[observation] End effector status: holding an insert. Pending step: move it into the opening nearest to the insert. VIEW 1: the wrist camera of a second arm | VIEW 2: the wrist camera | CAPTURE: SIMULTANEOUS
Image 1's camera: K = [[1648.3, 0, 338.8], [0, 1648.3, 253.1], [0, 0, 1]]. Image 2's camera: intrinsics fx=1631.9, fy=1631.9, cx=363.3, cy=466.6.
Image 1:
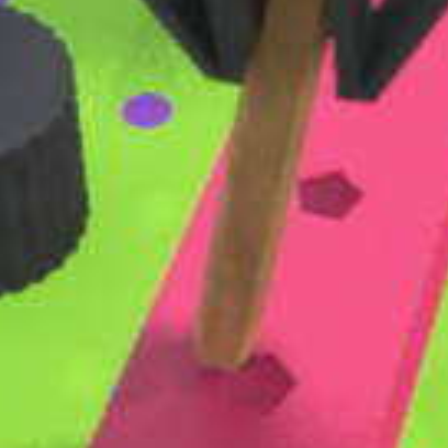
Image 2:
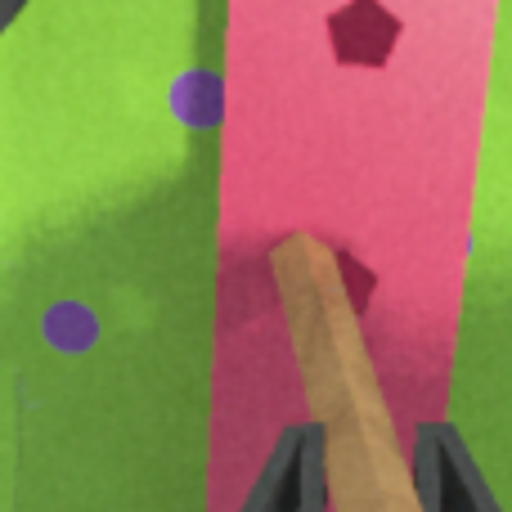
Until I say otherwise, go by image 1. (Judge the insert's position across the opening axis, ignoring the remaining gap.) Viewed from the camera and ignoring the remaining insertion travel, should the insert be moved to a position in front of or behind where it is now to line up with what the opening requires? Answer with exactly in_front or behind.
in_front
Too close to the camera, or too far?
Too far.
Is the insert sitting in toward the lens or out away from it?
out
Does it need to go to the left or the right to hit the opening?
right
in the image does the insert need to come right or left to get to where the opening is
right
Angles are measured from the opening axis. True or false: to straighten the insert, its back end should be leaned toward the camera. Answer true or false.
false
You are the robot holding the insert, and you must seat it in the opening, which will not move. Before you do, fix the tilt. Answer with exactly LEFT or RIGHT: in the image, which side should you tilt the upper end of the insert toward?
LEFT
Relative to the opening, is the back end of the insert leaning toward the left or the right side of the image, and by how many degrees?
Toward the right side, 8 degrees
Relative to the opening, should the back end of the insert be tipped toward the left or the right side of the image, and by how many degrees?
Toward the left side, 8 degrees
